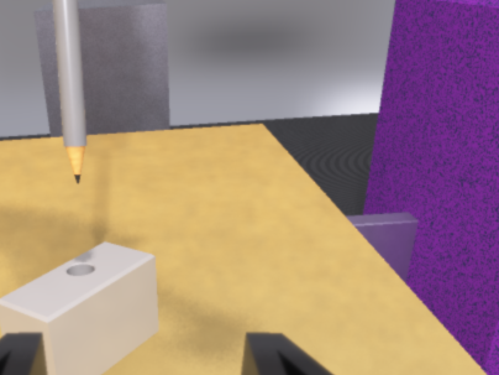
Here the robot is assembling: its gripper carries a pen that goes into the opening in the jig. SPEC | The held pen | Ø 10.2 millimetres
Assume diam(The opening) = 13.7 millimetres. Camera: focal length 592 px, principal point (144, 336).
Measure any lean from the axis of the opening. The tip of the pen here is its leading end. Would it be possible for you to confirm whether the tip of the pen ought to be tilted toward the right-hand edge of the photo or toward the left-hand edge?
It ought to be tilted toward the right-hand edge.
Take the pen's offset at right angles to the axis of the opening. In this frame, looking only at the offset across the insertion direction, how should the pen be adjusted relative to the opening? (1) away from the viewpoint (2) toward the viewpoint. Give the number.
1
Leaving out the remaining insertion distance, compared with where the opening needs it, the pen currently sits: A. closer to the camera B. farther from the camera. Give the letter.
A
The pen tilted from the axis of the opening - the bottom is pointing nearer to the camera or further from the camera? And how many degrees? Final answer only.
11° nearer
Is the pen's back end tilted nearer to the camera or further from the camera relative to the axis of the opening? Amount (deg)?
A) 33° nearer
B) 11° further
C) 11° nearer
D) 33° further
B
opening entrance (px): (80, 269)
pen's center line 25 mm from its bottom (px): (73, 123)
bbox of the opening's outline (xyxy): [66, 263, 94, 275]
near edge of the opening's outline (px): (81, 275)
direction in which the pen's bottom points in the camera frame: [0.03, 0.93, 0.36]
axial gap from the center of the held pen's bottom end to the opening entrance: 43 mm
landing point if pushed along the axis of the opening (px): (88, 271)
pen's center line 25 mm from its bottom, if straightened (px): (71, 125)
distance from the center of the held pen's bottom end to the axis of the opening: 6 mm
